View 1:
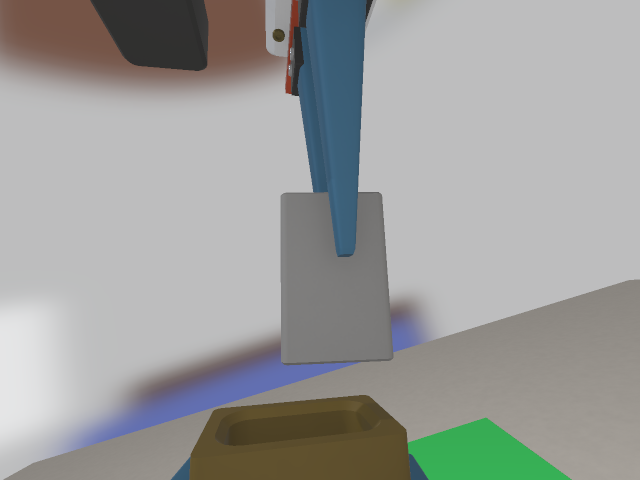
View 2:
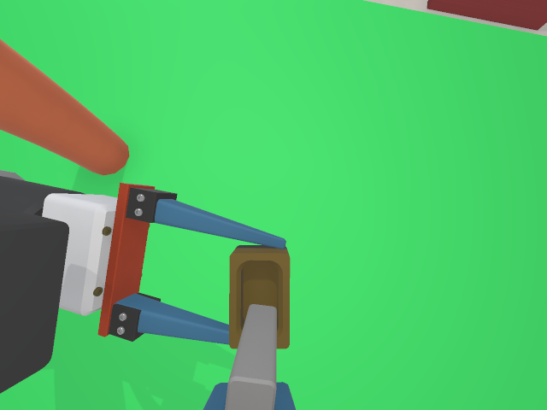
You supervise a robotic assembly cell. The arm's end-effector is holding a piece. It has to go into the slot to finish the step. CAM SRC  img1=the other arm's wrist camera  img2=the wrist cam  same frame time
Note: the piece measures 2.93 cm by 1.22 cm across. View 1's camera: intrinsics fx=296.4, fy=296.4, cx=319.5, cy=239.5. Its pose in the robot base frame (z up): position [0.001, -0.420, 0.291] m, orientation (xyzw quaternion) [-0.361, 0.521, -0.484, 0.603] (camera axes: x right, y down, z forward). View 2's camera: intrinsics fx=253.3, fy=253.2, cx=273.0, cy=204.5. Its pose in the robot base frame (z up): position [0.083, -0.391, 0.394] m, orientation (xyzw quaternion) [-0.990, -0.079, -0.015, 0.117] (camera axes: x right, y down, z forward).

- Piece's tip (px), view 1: (336, 358)
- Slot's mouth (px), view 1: (299, 419)
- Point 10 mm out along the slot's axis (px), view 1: (298, 377)
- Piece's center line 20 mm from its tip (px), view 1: (333, 284)
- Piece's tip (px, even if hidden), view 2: (259, 338)
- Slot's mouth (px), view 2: (259, 301)
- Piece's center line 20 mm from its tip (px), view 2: (255, 369)
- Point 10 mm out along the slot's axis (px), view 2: (258, 310)
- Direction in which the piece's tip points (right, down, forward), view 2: [0.02, -0.01, 1.00]
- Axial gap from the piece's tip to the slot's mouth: 13.8 mm
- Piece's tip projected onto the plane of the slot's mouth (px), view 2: (260, 322)
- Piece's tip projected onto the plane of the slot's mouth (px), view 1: (338, 414)

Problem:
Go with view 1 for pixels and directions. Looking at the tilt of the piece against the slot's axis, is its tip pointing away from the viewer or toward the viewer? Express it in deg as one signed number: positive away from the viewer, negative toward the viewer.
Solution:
1

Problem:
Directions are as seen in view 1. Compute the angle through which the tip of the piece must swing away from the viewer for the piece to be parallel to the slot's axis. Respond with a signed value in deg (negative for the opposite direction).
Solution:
-1

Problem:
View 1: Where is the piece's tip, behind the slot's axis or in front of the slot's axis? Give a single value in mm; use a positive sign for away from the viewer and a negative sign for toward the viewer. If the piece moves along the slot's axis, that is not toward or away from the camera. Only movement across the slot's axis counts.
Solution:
2.2

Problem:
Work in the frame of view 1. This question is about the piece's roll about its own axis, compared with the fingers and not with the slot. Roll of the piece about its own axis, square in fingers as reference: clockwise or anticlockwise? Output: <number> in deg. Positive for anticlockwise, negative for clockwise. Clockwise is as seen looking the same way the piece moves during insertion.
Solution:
-6

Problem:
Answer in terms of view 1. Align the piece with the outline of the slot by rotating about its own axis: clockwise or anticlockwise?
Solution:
Anticlockwise

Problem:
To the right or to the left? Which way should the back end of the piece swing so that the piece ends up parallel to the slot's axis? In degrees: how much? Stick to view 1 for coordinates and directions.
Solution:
0°

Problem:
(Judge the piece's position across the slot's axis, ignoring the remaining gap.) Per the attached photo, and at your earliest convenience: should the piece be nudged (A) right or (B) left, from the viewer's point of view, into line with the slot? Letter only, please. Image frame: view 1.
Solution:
B
